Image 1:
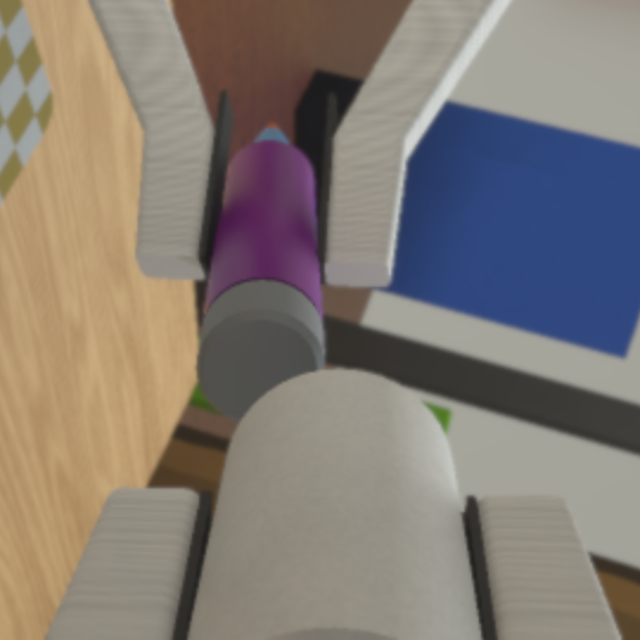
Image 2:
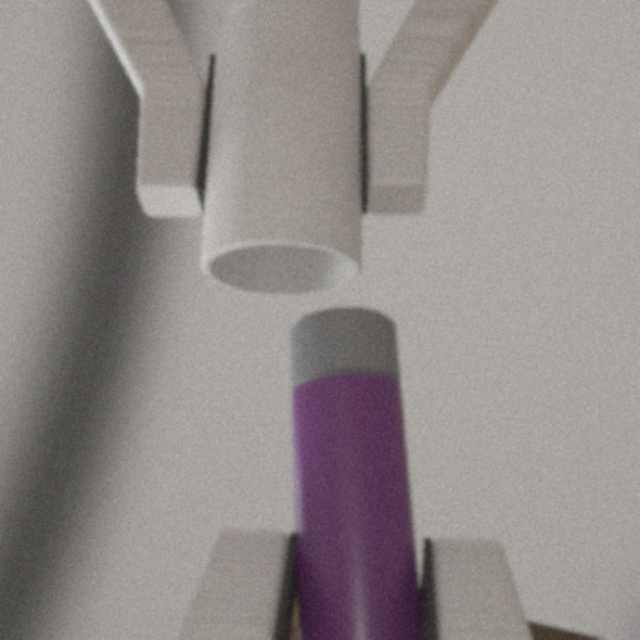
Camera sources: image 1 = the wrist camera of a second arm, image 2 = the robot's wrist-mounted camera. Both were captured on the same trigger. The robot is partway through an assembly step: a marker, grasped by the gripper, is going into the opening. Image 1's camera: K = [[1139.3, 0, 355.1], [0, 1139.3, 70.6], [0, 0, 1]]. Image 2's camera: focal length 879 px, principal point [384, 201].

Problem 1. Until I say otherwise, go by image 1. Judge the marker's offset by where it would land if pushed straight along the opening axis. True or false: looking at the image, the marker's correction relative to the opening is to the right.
True
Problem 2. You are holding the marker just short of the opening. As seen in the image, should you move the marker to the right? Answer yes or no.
Yes
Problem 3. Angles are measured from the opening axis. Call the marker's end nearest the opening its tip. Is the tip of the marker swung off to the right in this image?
Yes.
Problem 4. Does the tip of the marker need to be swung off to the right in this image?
No.
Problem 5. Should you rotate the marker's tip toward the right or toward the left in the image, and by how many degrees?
Toward the left, 4°
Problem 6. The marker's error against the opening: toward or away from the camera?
Toward
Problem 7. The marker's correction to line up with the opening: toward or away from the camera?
Away
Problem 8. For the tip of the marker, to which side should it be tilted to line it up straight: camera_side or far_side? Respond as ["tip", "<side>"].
["tip", "camera_side"]
